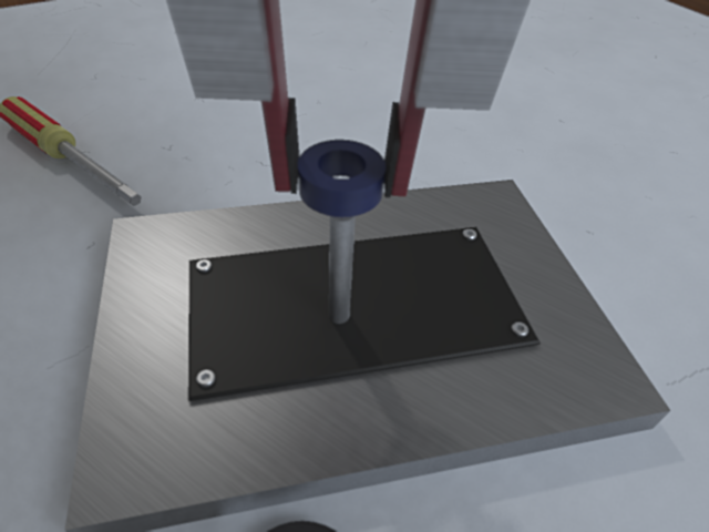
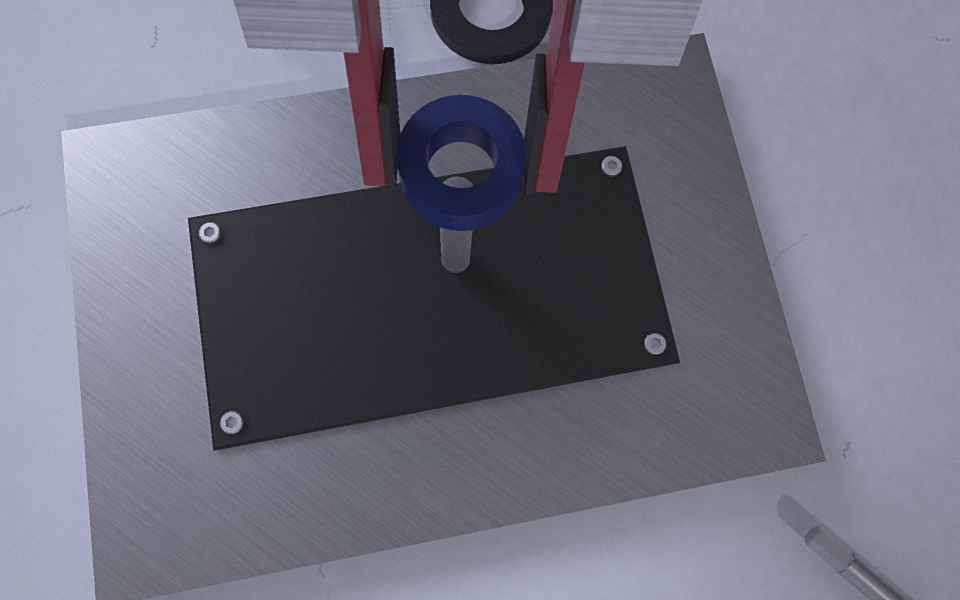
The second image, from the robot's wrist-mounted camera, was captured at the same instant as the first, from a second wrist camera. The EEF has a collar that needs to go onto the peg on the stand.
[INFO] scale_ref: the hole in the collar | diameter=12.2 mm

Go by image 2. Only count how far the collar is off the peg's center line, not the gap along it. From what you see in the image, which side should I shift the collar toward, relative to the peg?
The left

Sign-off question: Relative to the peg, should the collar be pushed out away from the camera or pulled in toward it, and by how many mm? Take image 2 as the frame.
In toward the camera, 0.8 mm

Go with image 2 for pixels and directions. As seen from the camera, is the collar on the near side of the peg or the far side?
far
